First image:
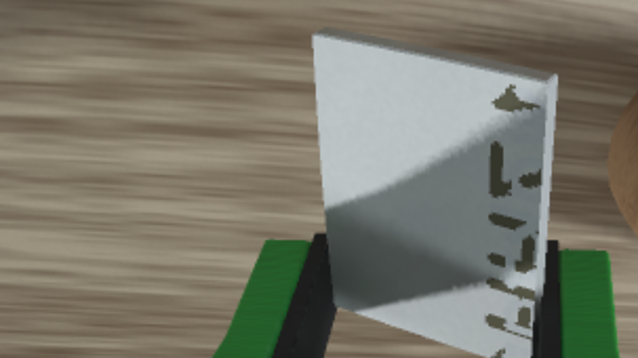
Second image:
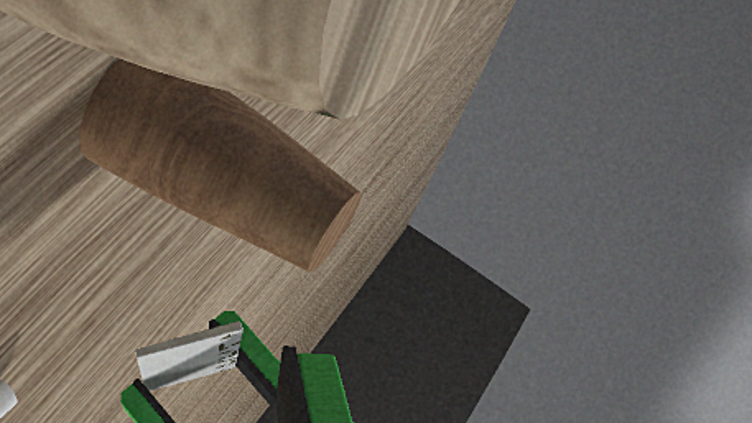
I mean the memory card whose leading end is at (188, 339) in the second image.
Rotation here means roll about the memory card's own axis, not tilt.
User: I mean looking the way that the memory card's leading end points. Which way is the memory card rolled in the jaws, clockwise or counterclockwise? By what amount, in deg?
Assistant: counterclockwise, 24°

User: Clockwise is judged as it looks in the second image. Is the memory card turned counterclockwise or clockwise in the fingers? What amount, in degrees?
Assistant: clockwise, 24°

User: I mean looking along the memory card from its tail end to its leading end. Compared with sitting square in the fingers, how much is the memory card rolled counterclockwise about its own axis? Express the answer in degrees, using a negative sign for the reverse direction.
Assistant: +24

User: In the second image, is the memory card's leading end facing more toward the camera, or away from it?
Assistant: toward

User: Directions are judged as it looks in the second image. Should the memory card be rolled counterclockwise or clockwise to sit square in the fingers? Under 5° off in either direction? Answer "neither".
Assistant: counterclockwise
